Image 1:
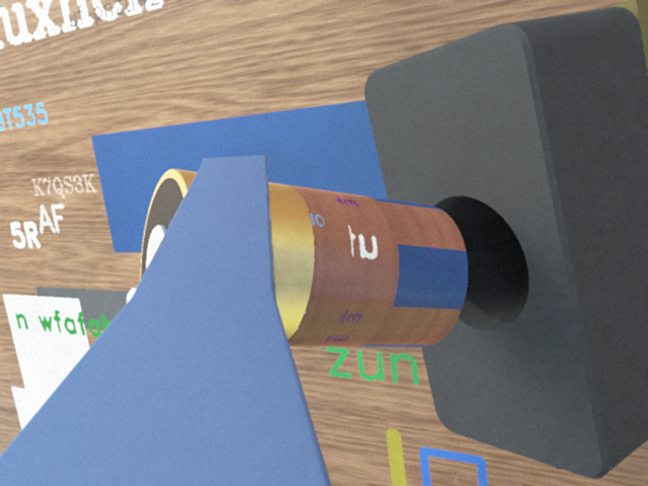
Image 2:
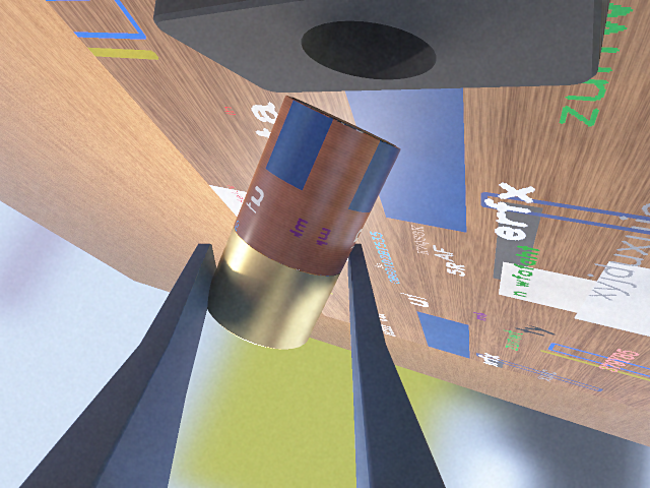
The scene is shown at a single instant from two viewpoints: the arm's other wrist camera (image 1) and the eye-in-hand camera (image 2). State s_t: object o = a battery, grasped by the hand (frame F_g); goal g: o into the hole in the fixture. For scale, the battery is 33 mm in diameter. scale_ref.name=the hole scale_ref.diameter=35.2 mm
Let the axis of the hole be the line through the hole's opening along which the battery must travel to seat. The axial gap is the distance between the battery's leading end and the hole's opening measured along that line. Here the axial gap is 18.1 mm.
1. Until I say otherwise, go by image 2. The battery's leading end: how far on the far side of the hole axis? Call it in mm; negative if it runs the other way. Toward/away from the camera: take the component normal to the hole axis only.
0
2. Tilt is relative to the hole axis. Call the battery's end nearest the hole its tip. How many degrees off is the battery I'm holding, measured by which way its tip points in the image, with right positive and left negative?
16°
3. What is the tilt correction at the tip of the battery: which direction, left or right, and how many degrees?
Left, 16°
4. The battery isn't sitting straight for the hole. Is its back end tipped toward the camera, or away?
Away
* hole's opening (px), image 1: (470, 264)
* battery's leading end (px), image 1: (420, 275)
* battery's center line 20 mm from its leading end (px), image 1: (347, 270)
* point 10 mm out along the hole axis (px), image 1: (441, 276)
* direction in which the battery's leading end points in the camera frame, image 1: [0.88, 0.09, 0.48]
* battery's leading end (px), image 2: (344, 121)
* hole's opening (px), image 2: (367, 54)
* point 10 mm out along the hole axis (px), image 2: (361, 92)
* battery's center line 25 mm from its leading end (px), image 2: (306, 207)
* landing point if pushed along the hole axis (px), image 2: (355, 52)
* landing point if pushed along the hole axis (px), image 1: (473, 253)
